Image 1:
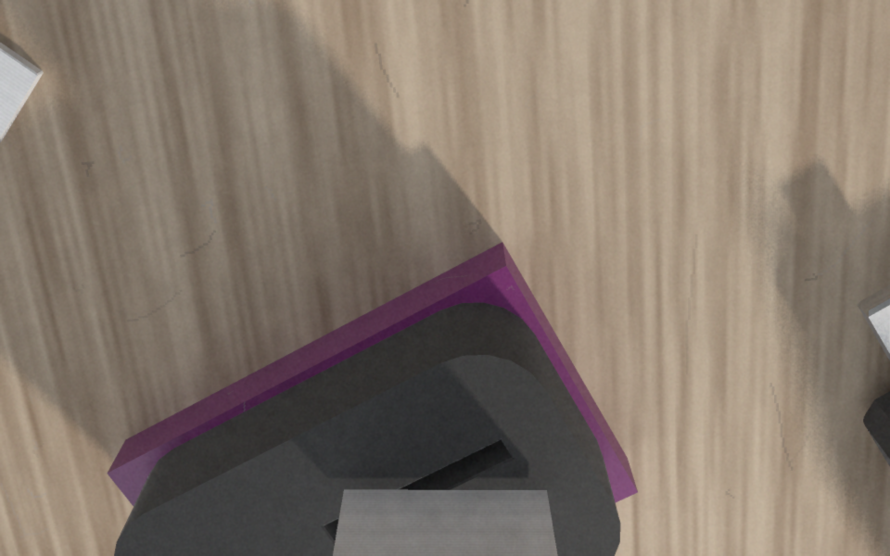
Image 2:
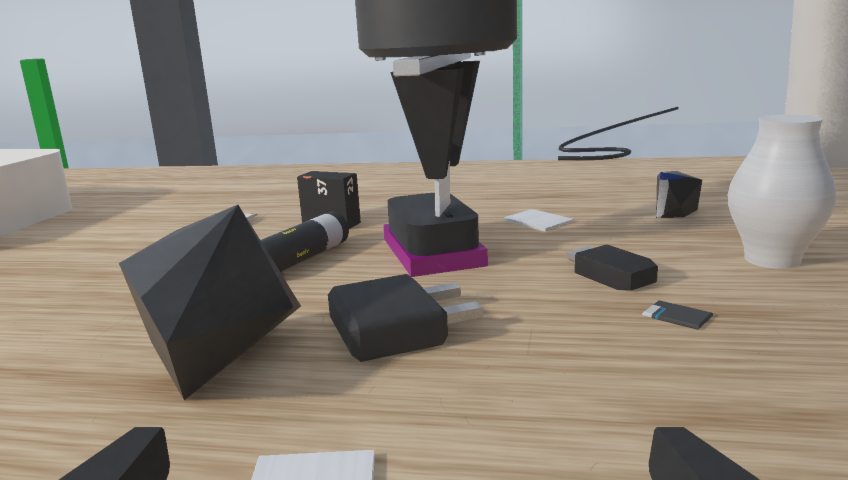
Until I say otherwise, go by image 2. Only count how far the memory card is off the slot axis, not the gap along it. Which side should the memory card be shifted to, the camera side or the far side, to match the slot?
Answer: The far side, 3.5 mm.
